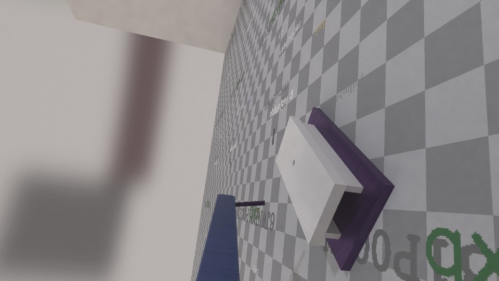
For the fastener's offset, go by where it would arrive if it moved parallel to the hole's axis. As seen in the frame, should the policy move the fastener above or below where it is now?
Above

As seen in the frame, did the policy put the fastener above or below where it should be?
Below

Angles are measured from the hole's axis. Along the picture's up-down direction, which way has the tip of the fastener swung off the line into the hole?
Upward
